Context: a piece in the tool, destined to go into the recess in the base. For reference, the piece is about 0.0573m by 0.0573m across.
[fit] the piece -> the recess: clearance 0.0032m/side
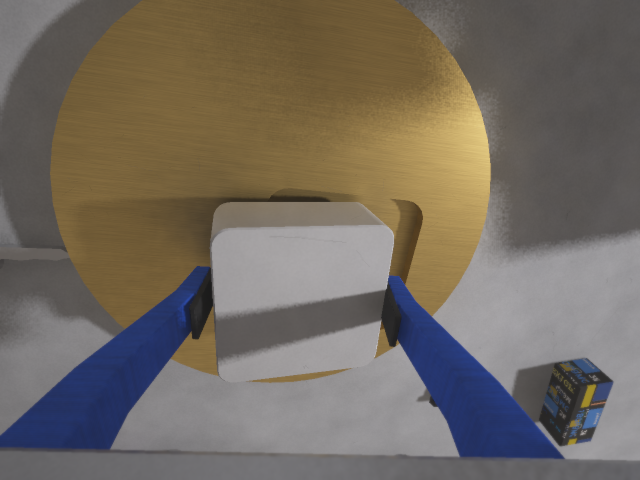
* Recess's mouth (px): (337, 267)
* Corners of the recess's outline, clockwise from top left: (267, 185), (428, 202), (392, 331), (255, 326)
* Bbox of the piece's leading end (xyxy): [212, 201, 368, 337]
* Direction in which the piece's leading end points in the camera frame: [-0.23, -0.39, 0.89]
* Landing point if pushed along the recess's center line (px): (291, 264)
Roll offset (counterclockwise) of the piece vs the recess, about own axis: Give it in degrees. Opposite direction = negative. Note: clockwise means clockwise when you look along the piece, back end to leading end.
4
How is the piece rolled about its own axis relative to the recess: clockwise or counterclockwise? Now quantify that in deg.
Counterclockwise, 4 degrees
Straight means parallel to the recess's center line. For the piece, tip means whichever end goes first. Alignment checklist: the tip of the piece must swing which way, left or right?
right
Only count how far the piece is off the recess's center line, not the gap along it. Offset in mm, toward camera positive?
6 mm
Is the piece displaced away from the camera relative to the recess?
No
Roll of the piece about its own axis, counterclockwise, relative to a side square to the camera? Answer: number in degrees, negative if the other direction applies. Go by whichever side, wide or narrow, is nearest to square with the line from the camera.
-19
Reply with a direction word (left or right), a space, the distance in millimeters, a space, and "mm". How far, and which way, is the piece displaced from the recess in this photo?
left 18 mm
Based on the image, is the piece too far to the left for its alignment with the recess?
Yes
